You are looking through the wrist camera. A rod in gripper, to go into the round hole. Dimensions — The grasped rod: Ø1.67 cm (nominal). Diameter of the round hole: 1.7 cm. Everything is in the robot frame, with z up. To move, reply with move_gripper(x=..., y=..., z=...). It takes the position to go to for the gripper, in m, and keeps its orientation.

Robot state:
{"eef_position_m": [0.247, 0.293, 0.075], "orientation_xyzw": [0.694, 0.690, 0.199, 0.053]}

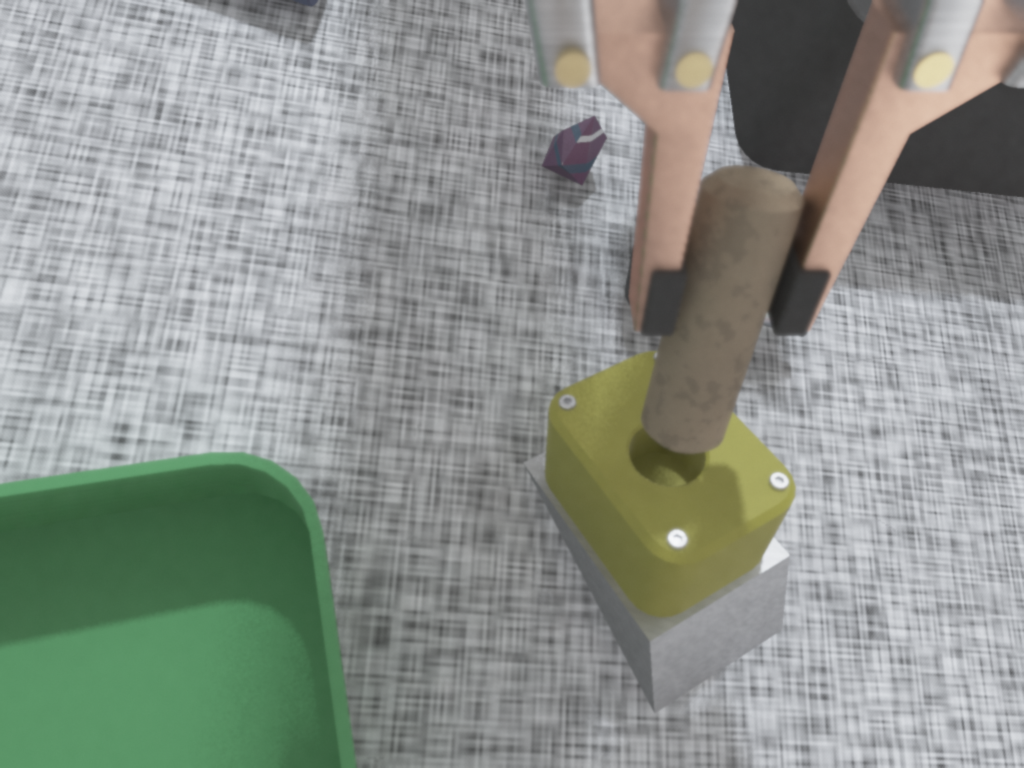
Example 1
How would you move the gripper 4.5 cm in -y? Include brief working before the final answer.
Now at [0.247, 0.293, 0.075]
Move by [0.000, -0.045, 0.000]
x: 0.247 + 0.000 = 0.247
y: 0.293 - 0.045 = 0.248
z: 0.075 + 0.000 = 0.075
=> move_gripper(x=0.247, y=0.248, z=0.075)

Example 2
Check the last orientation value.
[0.694, 0.690, 0.199, 0.053]
